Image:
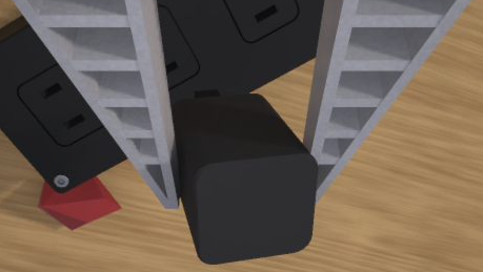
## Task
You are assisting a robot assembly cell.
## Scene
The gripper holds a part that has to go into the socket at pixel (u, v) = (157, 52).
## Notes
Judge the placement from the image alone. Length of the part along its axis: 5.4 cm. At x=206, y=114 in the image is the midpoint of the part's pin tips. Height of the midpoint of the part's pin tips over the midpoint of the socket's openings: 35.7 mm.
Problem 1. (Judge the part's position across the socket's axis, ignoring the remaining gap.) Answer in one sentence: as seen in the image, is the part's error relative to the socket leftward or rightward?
Its error is rightward.
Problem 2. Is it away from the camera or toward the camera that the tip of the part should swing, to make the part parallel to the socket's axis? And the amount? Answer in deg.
toward, 1°
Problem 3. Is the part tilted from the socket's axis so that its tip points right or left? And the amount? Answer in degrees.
left, 6°
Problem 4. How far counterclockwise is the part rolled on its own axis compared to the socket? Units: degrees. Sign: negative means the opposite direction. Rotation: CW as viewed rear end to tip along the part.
-27
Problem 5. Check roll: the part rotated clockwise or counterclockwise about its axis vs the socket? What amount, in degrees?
clockwise, 27°
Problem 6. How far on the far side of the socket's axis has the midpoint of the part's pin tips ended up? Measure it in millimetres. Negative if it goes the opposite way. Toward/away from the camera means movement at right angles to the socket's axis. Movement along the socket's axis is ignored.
8.0
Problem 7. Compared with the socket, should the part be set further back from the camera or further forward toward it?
Further forward
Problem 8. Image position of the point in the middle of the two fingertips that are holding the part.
x=238, y=195
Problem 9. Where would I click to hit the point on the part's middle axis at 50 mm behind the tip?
x=251, y=202
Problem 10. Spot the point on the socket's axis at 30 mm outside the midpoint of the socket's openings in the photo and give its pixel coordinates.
x=158, y=85
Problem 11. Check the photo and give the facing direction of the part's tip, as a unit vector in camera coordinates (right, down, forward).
[-0.23, -0.53, 0.82]
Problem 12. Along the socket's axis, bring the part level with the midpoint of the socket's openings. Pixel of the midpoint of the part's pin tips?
x=196, y=72
